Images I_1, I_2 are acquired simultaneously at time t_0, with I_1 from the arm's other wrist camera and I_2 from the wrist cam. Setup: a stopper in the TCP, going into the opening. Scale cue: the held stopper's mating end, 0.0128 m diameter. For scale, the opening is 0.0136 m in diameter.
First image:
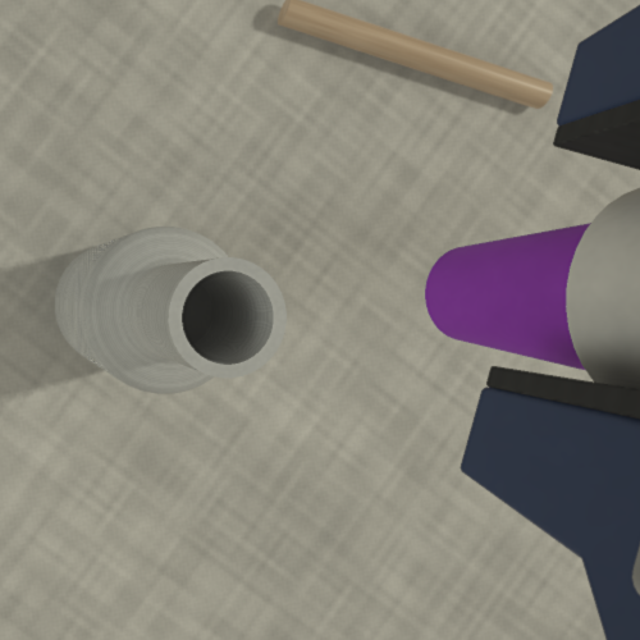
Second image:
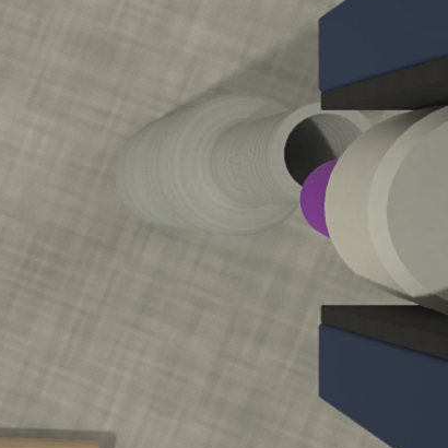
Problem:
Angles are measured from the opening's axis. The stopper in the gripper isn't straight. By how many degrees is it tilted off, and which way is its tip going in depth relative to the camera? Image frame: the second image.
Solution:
8°, tip away from the camera
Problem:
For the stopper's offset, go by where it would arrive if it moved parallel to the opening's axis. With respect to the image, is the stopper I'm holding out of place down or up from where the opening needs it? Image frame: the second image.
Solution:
down
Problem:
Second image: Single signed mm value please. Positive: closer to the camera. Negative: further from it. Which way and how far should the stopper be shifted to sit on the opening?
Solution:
-14.1
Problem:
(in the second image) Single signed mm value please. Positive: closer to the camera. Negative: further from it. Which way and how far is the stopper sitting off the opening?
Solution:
14.1
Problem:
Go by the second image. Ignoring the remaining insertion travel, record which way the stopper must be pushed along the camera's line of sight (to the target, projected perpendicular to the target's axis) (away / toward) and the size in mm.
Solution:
Away, 14.1 mm
